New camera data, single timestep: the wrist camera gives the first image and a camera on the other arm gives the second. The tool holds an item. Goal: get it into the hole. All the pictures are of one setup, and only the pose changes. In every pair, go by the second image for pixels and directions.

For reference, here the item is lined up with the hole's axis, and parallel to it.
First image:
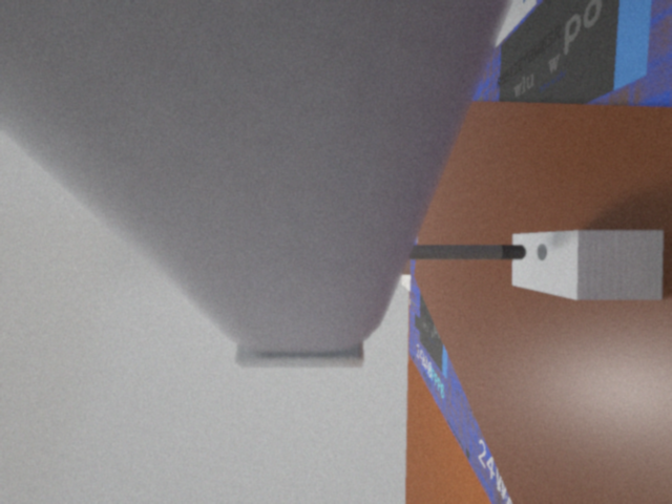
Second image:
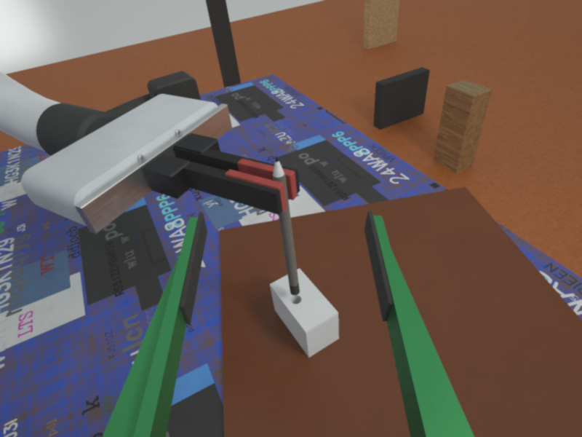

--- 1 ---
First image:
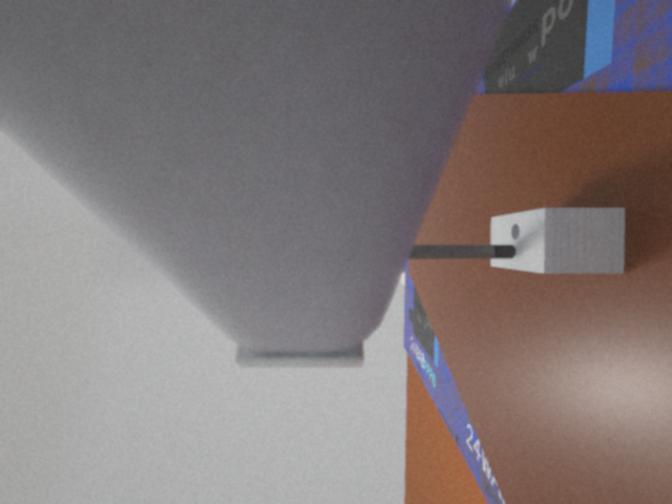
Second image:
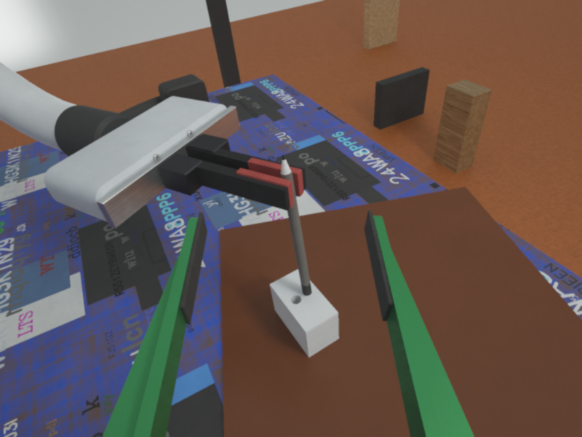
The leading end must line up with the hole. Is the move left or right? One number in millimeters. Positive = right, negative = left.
-9.0
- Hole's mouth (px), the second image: (296,299)

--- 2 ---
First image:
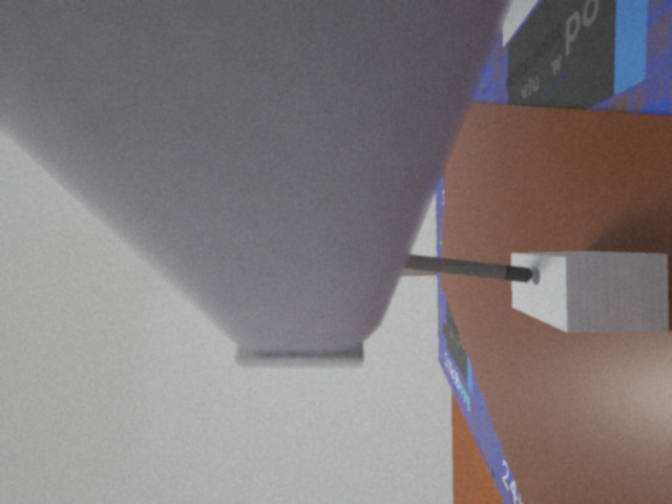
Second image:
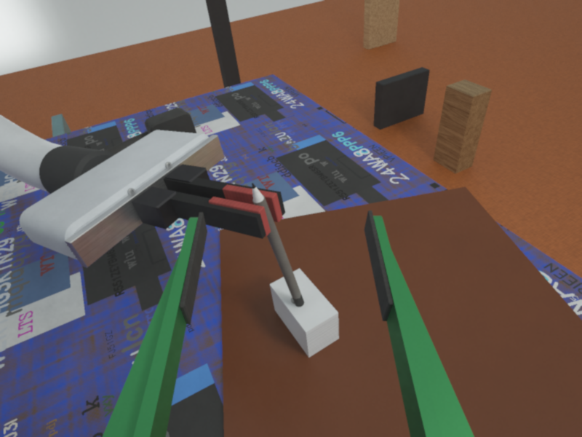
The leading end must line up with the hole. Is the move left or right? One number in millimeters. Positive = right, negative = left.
-2.4
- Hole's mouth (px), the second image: (296,299)

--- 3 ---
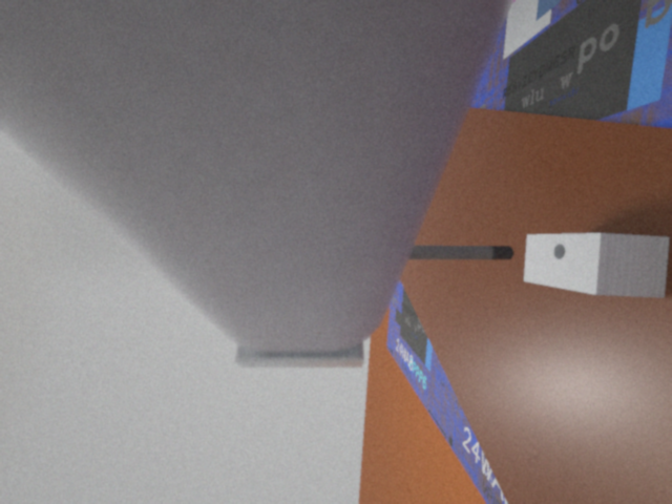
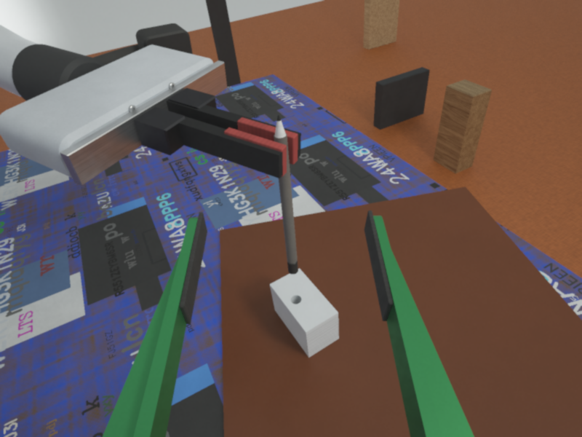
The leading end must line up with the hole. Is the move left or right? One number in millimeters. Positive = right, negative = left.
-0.7
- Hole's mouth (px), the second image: (296,299)

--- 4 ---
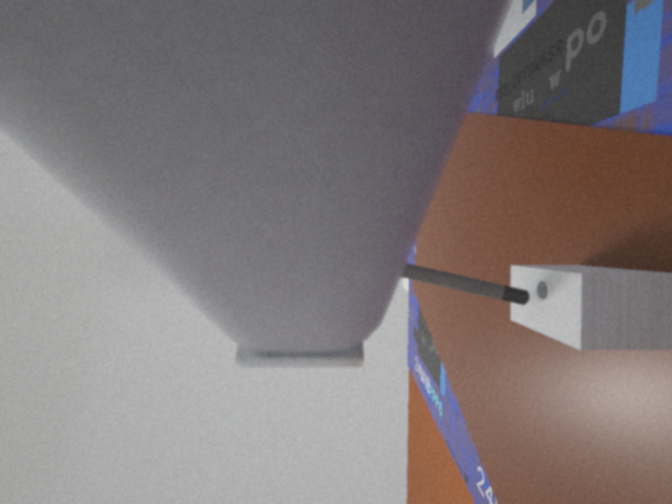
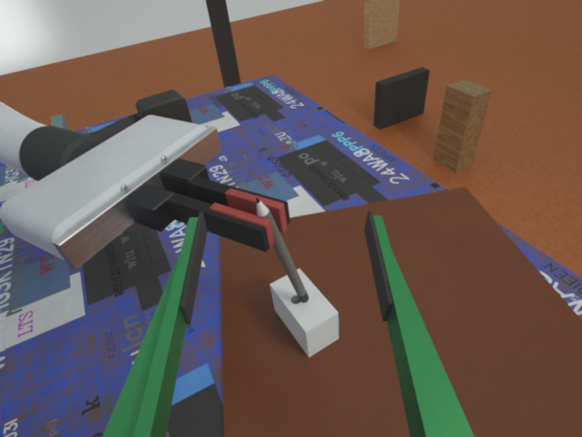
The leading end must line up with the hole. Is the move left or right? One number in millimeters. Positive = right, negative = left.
-6.3
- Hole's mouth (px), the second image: (296,299)

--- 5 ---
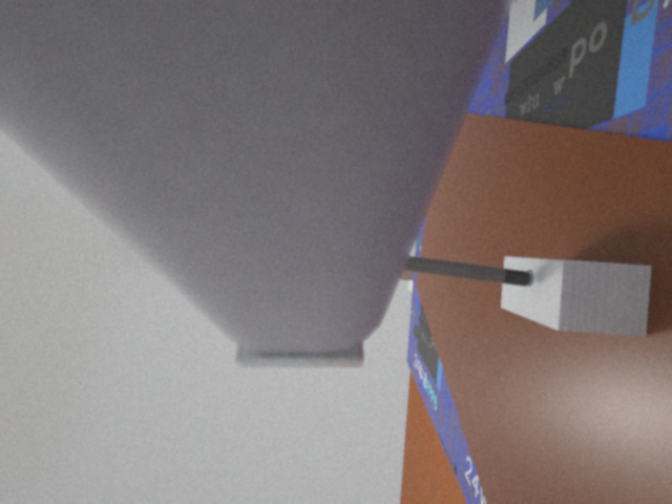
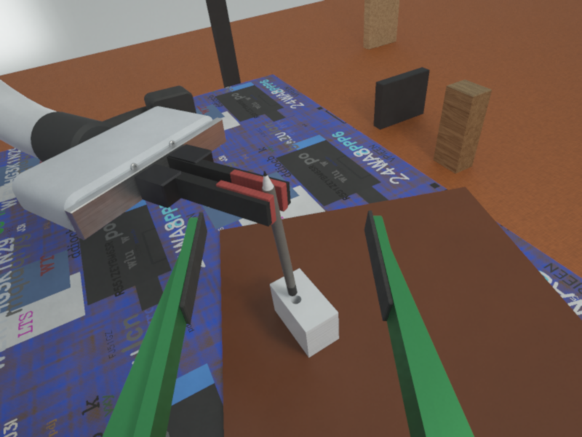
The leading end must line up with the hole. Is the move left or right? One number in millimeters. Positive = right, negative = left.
1.7
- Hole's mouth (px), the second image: (296,299)
